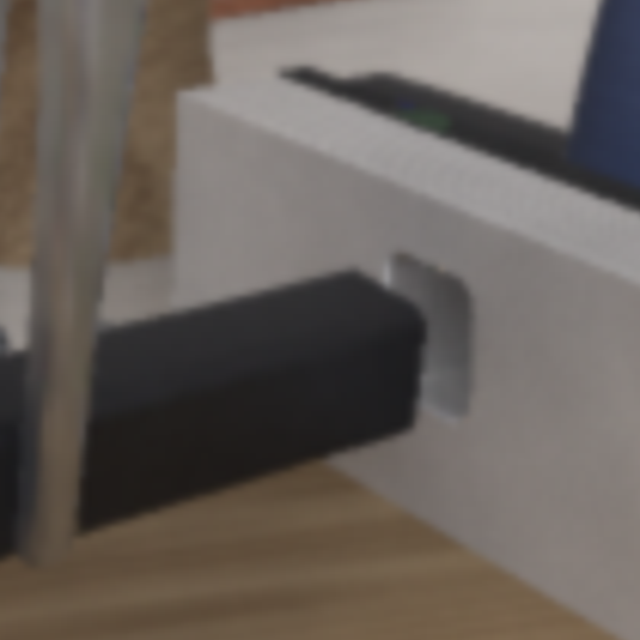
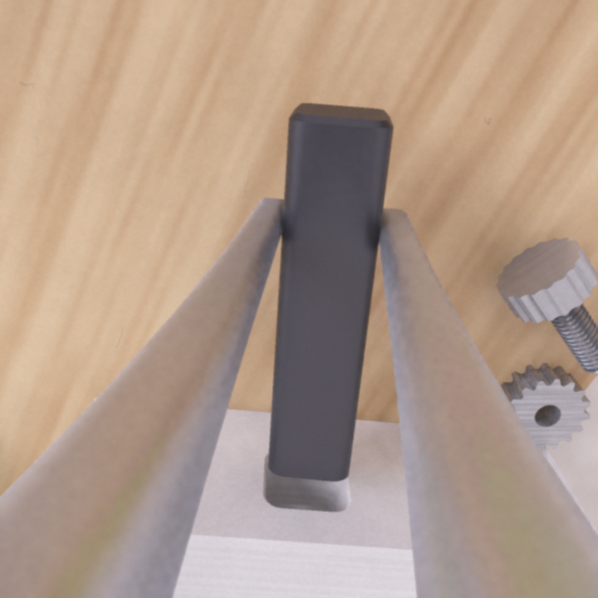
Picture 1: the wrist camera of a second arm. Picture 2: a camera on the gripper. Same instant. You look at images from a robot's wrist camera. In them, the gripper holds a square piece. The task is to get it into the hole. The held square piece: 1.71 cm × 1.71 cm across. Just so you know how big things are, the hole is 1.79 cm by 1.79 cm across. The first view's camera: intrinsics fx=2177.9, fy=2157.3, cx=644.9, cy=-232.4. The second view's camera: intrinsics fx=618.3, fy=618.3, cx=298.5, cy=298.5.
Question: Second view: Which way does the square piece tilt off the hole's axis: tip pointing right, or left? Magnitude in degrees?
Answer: 3° right

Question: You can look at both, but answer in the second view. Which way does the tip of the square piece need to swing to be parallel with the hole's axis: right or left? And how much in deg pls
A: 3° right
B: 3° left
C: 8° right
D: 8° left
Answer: B

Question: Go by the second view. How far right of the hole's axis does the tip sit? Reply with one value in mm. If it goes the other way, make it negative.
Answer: -0.1

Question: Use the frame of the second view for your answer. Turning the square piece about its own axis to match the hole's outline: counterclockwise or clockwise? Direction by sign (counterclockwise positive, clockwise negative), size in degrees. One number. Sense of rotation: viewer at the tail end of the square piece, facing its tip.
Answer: 5

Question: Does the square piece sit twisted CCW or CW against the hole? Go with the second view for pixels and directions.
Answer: It sits twisted 5° CW.
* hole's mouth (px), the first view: (426, 336)
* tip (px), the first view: (384, 347)
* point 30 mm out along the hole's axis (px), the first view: (219, 389)
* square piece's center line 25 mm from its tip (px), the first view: (213, 395)
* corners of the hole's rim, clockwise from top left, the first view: (387, 249), (472, 288), (466, 427), (382, 382)
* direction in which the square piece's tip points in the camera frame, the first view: [0.71, -0.04, 0.70]
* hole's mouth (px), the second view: (306, 479)
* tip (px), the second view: (309, 455)
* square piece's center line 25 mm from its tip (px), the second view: (319, 356)
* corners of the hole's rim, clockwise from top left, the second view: (267, 450), (343, 456), (350, 511), (264, 505)
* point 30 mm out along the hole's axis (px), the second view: (324, 362)
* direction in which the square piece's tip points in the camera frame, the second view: [-0.07, 0.91, 0.41]
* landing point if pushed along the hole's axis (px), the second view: (306, 479)
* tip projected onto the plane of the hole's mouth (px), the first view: (426, 337)
